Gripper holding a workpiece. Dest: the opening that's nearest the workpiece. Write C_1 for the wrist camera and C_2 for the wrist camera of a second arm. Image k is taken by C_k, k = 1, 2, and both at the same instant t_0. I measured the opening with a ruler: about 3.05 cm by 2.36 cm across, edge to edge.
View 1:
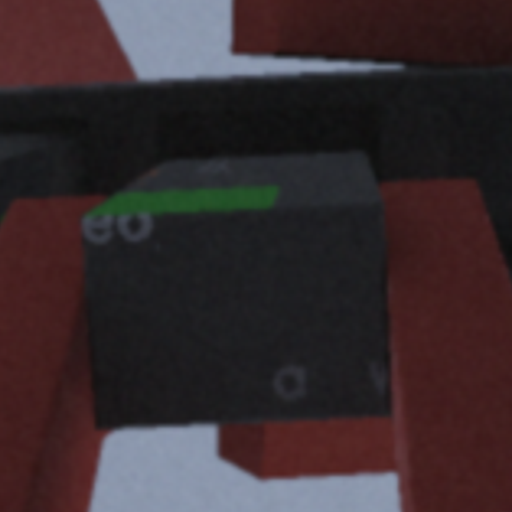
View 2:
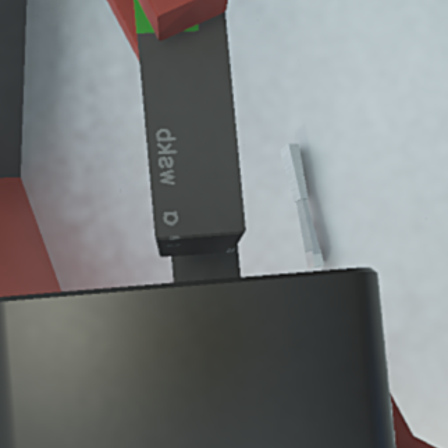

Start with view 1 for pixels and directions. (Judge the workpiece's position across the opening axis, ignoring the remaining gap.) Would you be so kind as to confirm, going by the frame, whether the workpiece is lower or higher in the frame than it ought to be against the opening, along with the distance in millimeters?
Lower, 3 mm

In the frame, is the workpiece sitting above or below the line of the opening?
Below
